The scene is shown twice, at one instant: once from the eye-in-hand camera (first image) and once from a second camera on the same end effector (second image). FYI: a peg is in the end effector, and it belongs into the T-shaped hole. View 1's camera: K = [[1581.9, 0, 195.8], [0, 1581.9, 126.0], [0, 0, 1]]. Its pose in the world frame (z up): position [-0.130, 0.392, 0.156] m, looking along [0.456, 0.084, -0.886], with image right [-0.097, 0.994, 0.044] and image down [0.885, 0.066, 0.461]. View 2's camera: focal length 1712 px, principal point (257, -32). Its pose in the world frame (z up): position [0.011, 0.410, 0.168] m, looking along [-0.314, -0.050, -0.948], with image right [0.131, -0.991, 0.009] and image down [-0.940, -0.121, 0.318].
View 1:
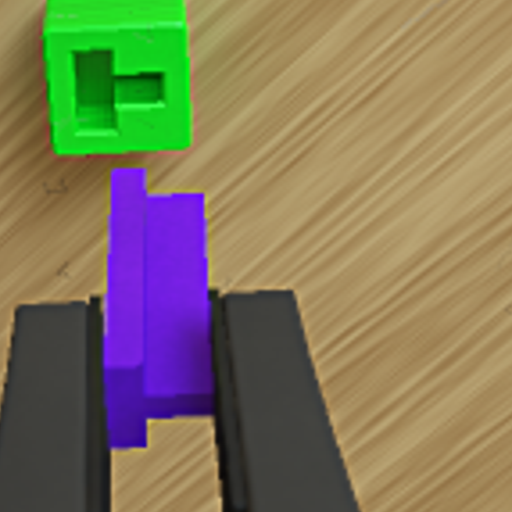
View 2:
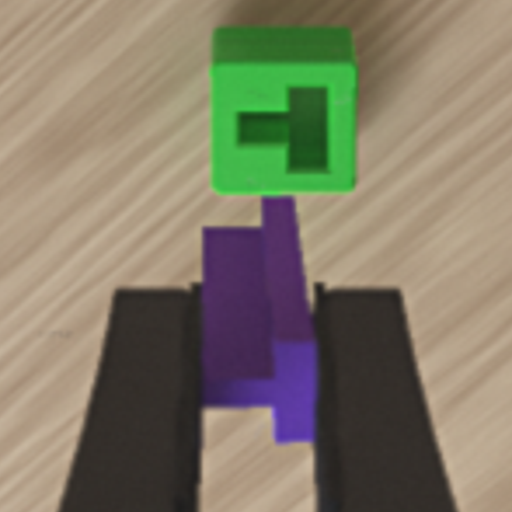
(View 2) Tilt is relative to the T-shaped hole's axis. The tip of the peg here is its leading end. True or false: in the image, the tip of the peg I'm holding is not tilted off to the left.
False
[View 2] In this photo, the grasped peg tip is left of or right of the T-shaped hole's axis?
left
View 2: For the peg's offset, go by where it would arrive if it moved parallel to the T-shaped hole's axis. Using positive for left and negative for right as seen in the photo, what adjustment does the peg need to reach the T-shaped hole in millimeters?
-3.7 mm
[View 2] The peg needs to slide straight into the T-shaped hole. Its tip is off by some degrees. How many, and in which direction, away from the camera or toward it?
3 degrees, away from the camera.
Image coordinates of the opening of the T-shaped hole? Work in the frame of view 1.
(118, 91)
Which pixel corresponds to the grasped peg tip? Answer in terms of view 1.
(159, 205)
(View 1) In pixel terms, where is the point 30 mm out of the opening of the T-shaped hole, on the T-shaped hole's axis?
(118, 245)
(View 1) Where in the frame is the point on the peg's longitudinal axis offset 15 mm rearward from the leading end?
(159, 307)
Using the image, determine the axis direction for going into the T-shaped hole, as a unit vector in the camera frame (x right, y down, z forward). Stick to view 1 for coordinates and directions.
[-0.04, -0.46, 0.89]
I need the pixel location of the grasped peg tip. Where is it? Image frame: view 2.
(248, 238)
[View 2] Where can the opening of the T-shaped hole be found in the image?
(283, 129)
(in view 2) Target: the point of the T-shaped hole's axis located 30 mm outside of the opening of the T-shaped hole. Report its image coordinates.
(292, 274)
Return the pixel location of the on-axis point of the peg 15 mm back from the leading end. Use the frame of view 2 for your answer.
(253, 316)
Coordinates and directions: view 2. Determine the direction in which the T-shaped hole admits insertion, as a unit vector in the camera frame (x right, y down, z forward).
[-0.01, -0.32, 0.95]
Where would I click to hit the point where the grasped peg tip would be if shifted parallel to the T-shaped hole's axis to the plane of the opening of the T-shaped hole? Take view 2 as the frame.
(247, 129)
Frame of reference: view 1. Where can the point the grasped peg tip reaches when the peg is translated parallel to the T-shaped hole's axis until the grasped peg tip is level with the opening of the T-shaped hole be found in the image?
(154, 90)
